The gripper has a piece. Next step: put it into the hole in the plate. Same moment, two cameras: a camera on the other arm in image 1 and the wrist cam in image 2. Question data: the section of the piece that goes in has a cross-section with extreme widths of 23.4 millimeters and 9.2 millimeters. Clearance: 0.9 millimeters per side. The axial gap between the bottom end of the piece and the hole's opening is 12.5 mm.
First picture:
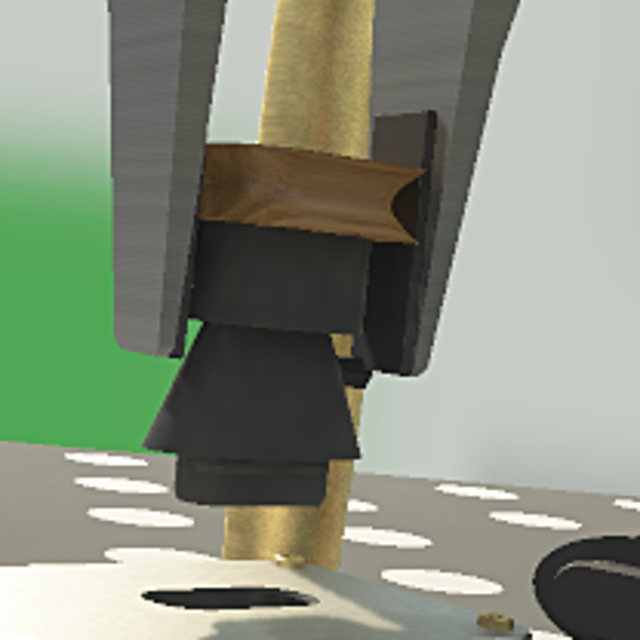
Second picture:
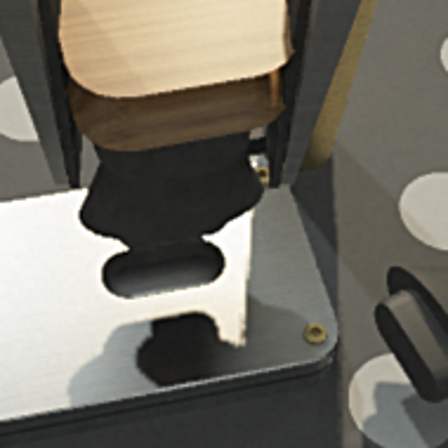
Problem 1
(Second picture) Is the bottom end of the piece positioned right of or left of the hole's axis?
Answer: right
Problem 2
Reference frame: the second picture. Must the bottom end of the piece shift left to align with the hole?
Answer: yes
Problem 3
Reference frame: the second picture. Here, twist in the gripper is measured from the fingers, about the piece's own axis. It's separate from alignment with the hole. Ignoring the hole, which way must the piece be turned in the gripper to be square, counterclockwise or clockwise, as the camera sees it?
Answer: It must be turned clockwise in the gripper.
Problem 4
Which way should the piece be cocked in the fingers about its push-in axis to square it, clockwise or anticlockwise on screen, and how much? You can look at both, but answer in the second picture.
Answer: clockwise, 13°
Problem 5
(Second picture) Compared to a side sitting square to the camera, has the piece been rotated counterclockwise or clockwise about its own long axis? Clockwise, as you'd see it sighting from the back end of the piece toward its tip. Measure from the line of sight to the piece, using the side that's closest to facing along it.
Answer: counterclockwise
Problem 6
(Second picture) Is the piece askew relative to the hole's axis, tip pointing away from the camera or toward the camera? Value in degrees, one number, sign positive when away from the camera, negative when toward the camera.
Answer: 0
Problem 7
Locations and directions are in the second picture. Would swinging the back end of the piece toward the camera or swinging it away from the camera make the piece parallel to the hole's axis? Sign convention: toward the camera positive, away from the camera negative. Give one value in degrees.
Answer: 0
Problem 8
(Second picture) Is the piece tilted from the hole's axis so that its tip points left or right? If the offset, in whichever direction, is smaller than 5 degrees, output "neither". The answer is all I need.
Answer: neither
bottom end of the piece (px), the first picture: (250, 501)
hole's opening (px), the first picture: (232, 597)
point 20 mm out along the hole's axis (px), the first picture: (247, 445)
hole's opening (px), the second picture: (163, 267)
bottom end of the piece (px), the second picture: (171, 224)
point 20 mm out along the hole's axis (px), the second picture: (162, 201)
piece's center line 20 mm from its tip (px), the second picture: (171, 147)
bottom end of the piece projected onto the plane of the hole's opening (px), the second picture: (171, 264)
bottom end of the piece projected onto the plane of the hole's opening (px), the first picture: (240, 596)
